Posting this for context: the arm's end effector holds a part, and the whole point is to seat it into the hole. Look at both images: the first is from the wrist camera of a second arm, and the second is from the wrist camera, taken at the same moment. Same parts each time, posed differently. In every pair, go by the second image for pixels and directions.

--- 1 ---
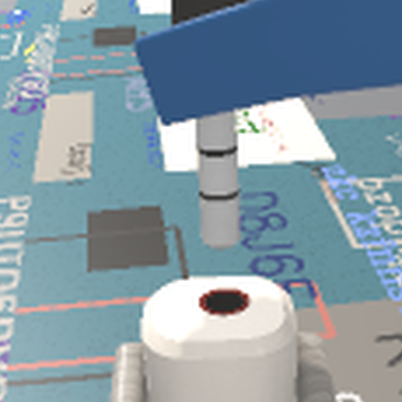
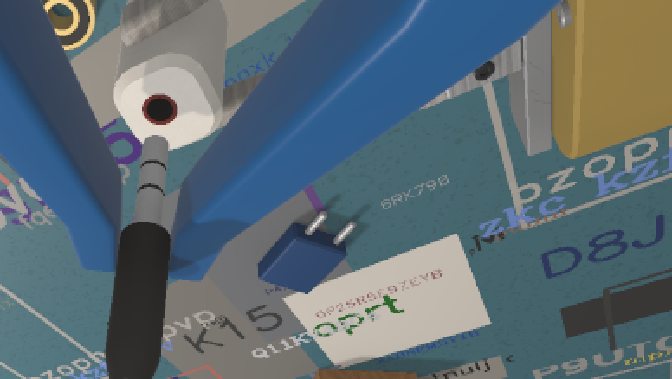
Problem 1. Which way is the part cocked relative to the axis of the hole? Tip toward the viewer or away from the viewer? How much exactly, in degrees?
0 degrees

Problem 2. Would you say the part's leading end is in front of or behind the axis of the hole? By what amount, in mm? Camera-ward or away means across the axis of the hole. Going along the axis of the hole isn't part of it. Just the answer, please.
0.1 mm behind

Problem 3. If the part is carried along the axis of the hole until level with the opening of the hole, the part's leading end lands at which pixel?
(159, 110)

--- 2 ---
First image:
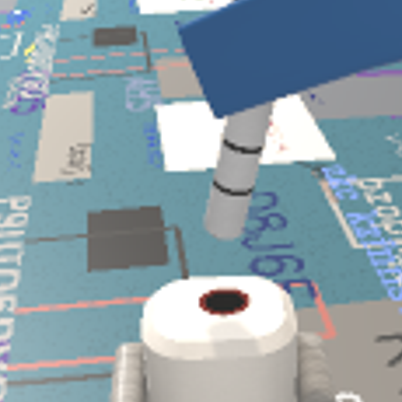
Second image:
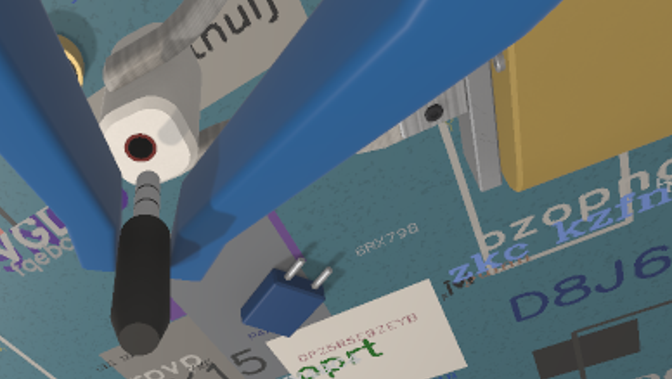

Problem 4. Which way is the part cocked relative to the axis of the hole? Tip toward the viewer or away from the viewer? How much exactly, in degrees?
16 degrees away

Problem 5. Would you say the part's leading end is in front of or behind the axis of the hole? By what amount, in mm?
2.2 mm in front

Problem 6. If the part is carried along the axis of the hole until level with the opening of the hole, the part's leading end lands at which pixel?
(152, 142)

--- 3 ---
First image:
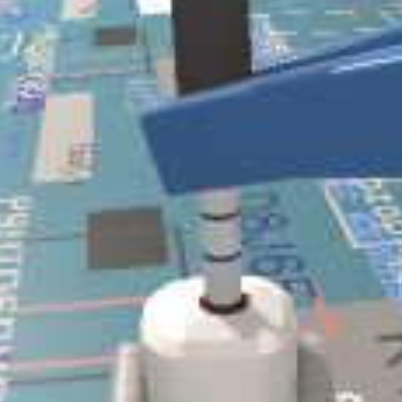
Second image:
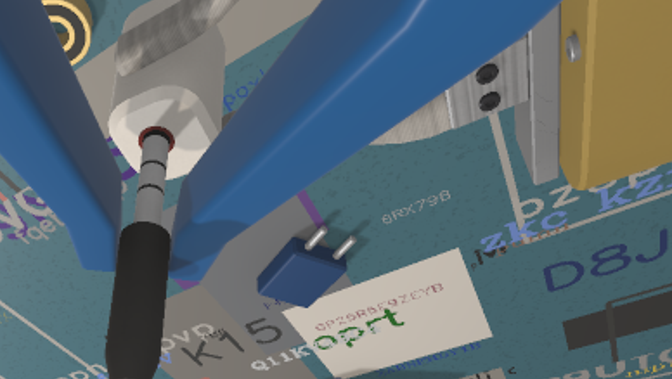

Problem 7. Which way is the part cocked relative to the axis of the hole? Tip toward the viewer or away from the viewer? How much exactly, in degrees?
0 degrees

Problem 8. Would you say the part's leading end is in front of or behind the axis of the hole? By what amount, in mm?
0.2 mm behind

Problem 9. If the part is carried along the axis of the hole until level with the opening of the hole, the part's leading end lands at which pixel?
(156, 141)

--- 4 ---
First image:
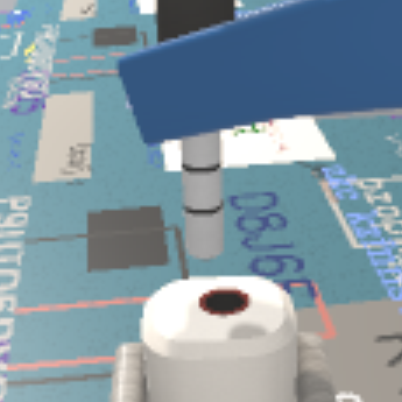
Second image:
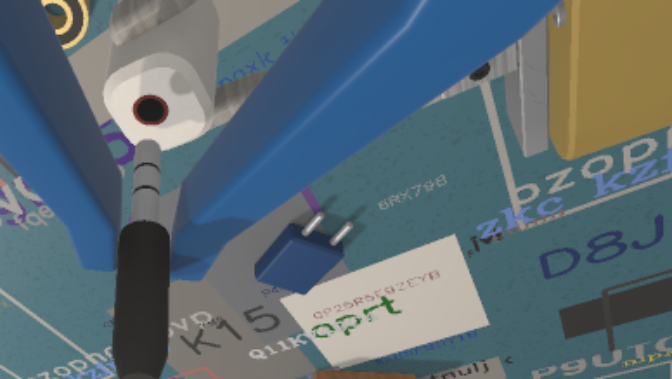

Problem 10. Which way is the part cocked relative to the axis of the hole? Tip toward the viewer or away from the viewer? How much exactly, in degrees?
3 degrees away

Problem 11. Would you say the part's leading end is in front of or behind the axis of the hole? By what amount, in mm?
3.2 mm behind

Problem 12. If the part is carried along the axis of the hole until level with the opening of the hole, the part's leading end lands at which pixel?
(150, 121)

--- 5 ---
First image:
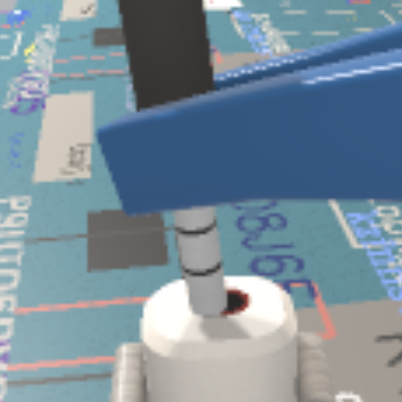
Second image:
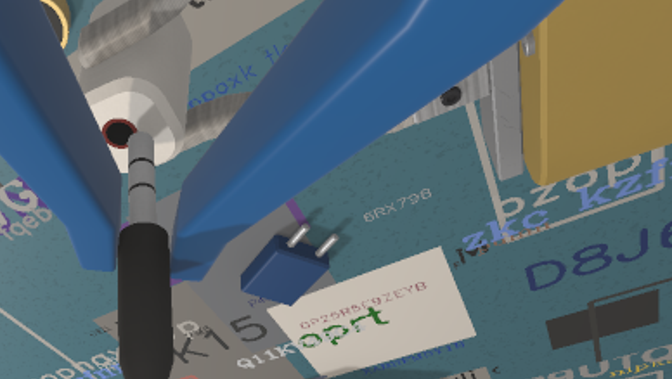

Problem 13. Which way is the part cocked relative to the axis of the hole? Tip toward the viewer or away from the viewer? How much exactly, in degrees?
1 degree toward

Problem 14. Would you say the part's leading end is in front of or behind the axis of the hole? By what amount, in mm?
0.6 mm in front

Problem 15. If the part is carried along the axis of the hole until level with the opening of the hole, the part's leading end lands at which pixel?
(141, 135)

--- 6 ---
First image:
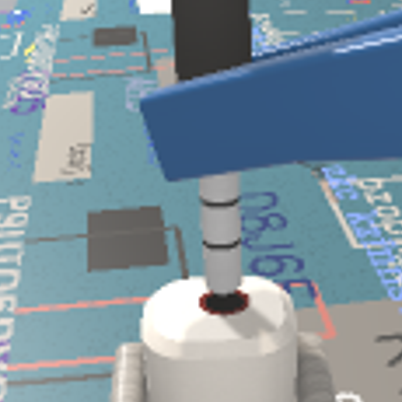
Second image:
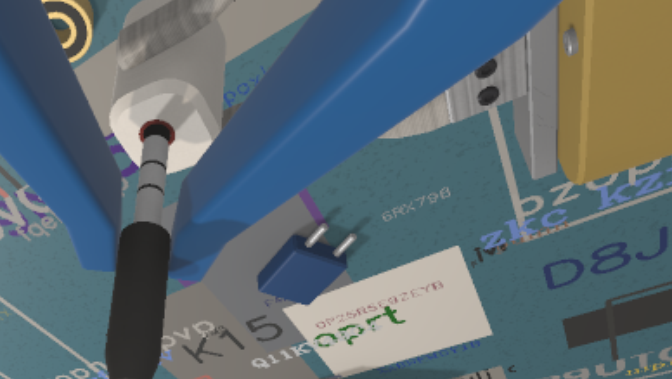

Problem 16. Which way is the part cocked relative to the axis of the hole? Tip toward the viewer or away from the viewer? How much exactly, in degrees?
0 degrees

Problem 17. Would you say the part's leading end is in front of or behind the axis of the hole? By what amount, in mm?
0.0 mm

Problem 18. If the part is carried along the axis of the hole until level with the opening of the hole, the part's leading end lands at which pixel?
(157, 134)
